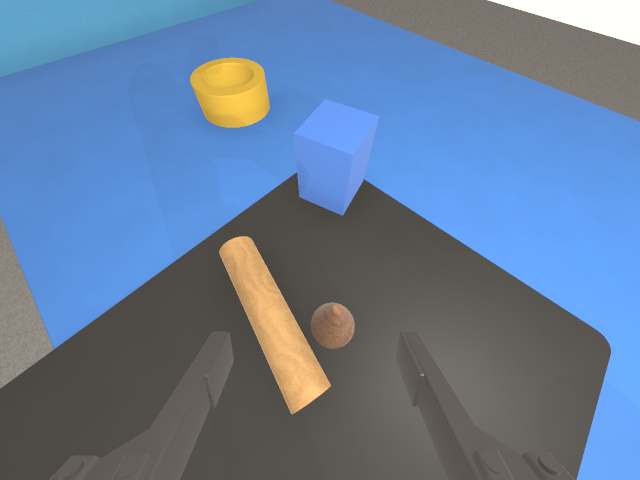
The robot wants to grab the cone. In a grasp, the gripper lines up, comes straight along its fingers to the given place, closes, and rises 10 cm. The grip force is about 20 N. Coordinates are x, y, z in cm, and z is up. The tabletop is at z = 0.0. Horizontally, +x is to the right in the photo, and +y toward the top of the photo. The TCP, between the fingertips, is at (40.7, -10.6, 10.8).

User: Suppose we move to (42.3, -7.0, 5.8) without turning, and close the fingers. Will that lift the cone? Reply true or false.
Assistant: true

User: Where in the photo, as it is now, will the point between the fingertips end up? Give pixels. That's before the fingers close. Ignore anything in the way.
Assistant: (337, 301)

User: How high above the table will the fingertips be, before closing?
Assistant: 5.8 cm
